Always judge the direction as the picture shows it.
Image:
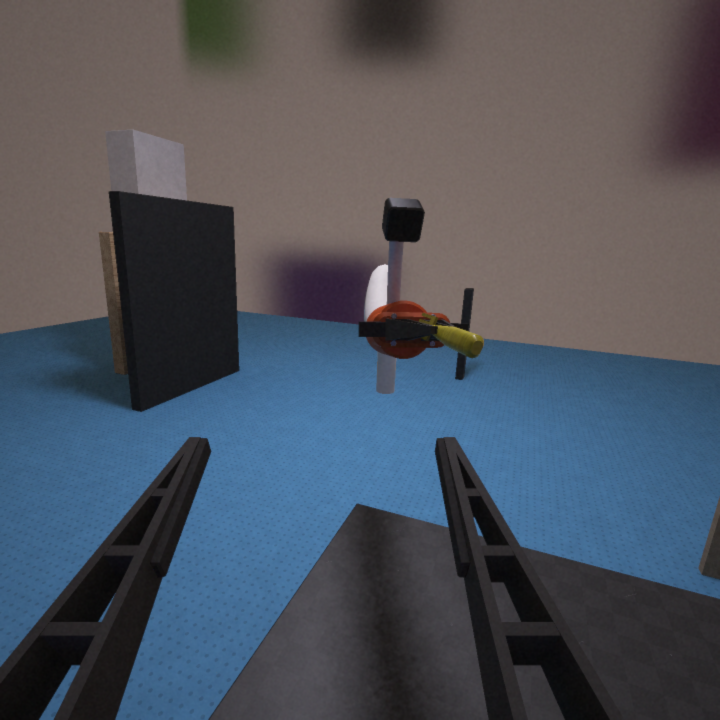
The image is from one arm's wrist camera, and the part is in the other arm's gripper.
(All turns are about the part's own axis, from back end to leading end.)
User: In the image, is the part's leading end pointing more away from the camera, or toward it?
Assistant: Toward
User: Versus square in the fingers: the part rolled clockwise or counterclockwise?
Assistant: Clockwise
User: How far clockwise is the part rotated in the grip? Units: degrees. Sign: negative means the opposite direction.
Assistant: 21
